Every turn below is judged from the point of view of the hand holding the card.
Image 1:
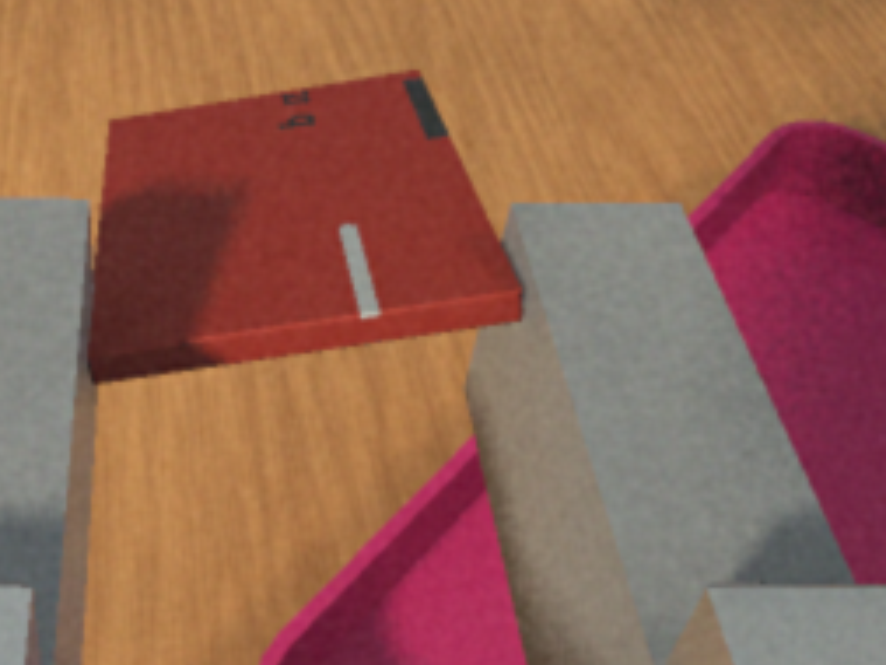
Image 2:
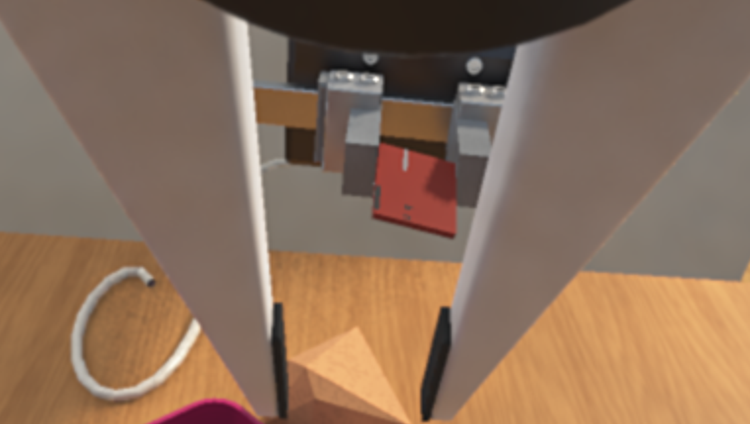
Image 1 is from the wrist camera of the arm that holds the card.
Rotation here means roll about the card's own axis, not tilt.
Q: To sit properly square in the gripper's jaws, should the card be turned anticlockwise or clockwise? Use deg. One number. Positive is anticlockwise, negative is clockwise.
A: -11
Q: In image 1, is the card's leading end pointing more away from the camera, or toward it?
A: Away
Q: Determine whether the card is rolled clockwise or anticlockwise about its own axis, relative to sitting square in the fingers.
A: Anticlockwise
